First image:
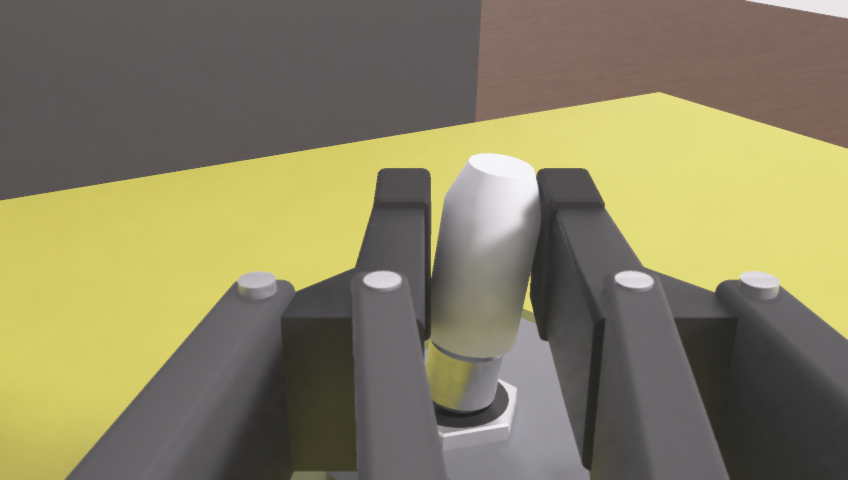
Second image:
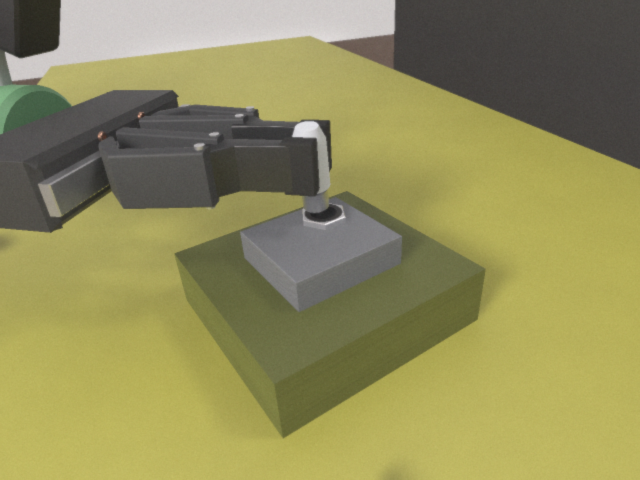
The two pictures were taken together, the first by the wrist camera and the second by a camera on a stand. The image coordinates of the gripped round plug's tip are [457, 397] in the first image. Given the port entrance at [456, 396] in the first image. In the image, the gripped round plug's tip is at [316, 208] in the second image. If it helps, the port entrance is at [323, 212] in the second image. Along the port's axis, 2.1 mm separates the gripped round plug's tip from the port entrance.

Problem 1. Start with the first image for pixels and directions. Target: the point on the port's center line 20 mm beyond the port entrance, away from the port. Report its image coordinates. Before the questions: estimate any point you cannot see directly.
[461, 301]
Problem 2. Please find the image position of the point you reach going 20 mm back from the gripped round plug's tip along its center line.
[475, 302]
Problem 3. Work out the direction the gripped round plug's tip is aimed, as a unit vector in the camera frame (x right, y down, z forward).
[-0.14, 0.90, 0.41]
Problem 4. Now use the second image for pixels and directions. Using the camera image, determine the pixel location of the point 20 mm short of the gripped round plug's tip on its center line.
[312, 174]
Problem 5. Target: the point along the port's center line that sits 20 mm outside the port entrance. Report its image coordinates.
[321, 176]
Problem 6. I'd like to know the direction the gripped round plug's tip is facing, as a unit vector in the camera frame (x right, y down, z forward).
[0.10, 0.78, 0.62]
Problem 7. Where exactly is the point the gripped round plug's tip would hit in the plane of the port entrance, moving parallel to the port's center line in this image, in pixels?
[316, 212]
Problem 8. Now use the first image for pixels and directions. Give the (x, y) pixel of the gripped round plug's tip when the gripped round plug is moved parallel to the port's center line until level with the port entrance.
[456, 407]
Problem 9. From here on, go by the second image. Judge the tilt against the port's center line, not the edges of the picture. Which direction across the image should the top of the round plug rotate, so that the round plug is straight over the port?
Right
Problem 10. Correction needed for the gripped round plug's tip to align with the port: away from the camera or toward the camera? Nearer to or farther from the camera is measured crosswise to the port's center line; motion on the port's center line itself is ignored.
toward
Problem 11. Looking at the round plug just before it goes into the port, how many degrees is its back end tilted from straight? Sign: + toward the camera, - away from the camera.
+6°
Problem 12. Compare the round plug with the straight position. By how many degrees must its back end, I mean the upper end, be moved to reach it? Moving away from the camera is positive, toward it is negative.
+6°
